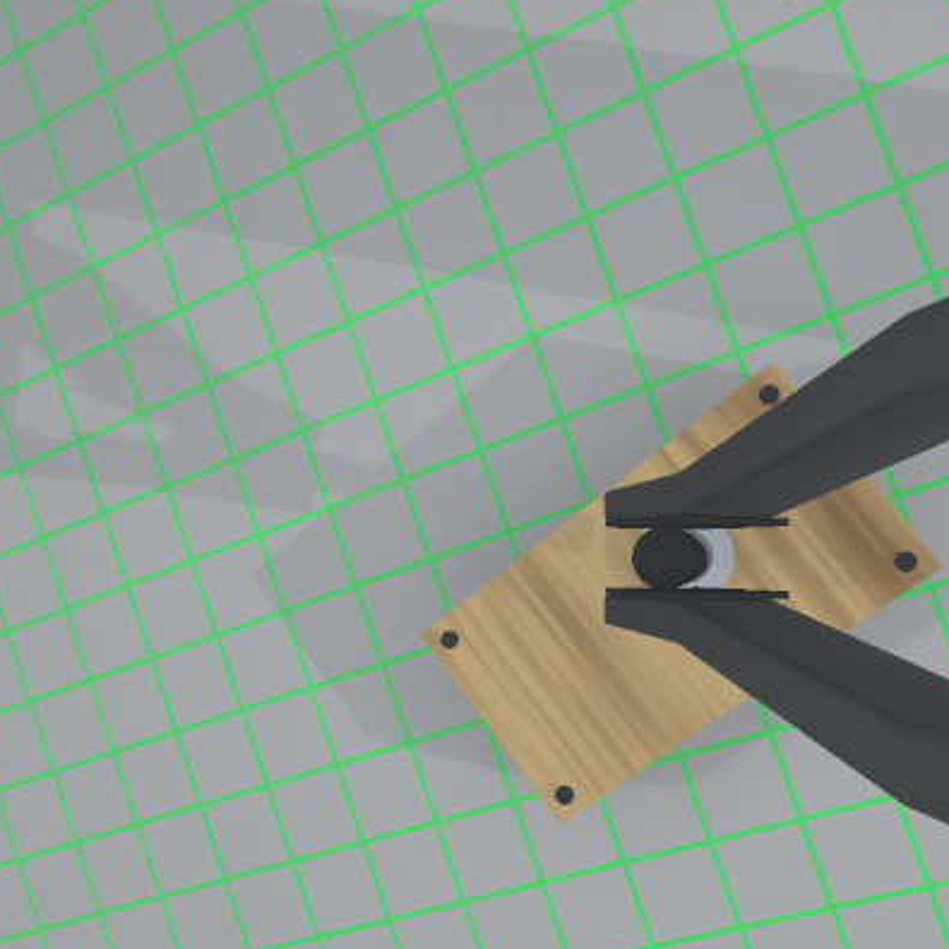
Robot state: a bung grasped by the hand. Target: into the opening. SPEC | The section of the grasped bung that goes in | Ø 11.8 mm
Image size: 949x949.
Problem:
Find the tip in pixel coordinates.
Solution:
(686, 558)
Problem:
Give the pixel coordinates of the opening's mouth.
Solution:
(684, 556)
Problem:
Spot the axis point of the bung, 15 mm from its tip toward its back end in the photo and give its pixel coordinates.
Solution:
(674, 558)
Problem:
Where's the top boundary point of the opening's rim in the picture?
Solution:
(685, 528)
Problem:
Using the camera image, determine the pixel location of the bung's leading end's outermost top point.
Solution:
(686, 536)
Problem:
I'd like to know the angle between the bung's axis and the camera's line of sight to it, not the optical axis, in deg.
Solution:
9
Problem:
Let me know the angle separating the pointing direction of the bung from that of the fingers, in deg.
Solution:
47
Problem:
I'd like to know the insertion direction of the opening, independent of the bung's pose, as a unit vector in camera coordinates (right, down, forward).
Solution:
[0.26, -0.06, 0.96]
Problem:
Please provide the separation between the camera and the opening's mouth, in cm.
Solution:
21.8 cm
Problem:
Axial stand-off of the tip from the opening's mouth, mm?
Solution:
Can't tell exactly from nearly end-on: probably 0 to 19 mm. A side view would help.
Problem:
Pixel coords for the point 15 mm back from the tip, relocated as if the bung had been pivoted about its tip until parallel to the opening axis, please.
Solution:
(685, 562)
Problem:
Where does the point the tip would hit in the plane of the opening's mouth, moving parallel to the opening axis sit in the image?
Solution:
(686, 556)
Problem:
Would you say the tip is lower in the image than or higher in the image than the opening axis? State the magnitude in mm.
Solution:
0 mm
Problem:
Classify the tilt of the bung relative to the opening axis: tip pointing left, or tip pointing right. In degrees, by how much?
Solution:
9° right
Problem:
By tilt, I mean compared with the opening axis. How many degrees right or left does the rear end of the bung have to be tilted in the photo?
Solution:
9° right.
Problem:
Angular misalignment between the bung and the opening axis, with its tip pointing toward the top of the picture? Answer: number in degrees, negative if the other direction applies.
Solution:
-4
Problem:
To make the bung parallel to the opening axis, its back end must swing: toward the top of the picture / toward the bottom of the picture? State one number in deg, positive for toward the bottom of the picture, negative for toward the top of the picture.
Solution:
+4
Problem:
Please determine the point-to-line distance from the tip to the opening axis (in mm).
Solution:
0
